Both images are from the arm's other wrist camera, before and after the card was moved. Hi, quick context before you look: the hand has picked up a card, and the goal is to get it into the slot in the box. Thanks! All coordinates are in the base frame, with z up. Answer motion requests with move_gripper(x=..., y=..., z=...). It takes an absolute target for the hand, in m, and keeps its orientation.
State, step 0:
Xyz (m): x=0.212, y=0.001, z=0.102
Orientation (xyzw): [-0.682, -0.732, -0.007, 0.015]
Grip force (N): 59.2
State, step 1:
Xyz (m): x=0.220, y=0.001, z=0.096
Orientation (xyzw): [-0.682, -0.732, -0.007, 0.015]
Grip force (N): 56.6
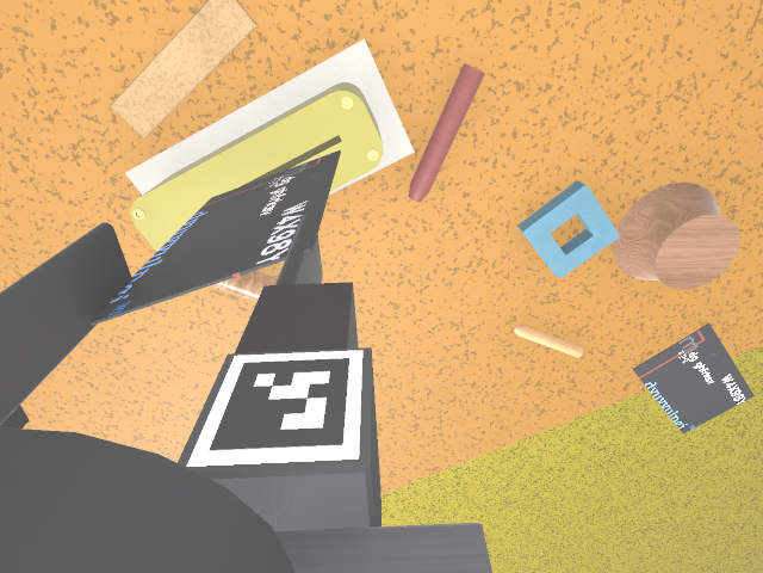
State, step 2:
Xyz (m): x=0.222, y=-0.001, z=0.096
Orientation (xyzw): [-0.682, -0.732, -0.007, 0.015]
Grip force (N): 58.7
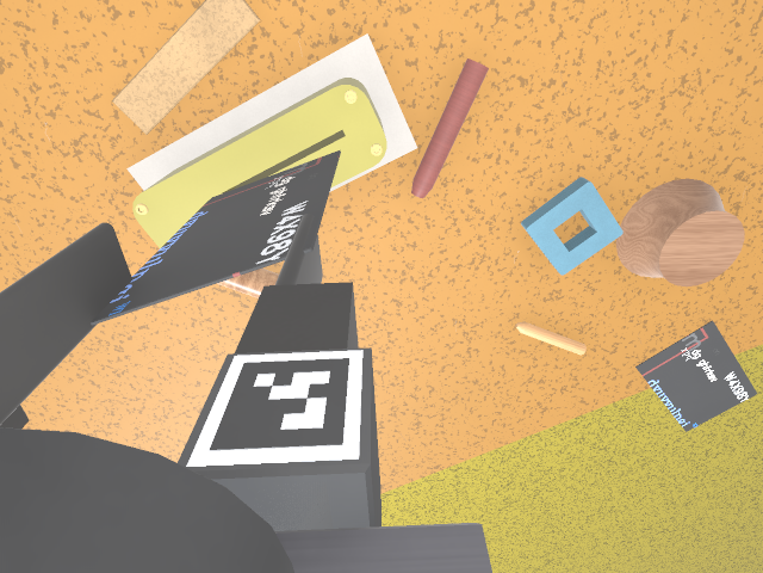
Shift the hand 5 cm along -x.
move_gripper(x=0.172, y=-0.001, z=0.096)

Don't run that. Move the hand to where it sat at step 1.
move_gripper(x=0.220, y=0.001, z=0.096)
